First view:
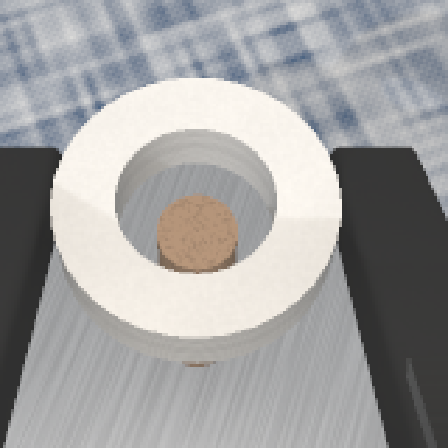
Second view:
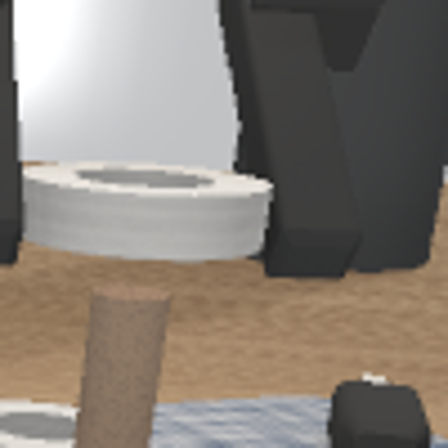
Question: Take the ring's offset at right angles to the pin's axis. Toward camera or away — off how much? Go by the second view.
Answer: 3.7 mm away from the camera.

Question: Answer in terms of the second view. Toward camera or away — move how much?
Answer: 3.7 mm toward the camera.
